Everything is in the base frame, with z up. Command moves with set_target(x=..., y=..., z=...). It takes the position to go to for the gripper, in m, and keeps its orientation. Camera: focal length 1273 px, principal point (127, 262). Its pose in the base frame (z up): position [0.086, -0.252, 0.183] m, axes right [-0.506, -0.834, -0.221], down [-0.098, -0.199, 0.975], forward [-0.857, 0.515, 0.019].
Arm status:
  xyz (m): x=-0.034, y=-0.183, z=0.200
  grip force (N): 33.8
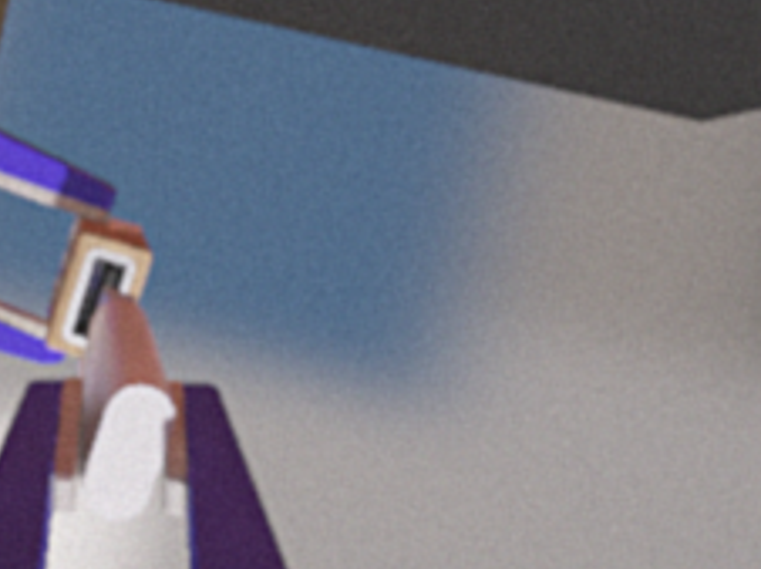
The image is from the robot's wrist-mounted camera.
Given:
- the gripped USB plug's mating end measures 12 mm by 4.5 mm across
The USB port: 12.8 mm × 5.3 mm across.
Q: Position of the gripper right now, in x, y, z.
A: x=-0.034, y=-0.183, z=0.200
